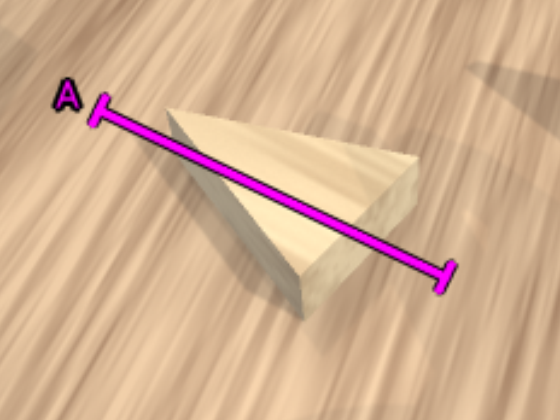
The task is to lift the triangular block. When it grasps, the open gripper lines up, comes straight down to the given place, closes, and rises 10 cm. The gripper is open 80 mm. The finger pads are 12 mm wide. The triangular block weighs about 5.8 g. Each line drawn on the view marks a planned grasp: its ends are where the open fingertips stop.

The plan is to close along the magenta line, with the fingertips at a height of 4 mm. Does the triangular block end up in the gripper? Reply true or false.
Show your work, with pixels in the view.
Open fingertips: (99, 110) and (445, 277)
Way in: clear.
The fingers overlap it by 8 mm from their tips.
Width at the pads: 46 mm
Once gripped, the pads press on it head-on.
Weight: about 5.8 g
Center of mass: (294, 199), 8 mm horizontally from the middle of where it's gripped
The pads can hold that.
Answer: true
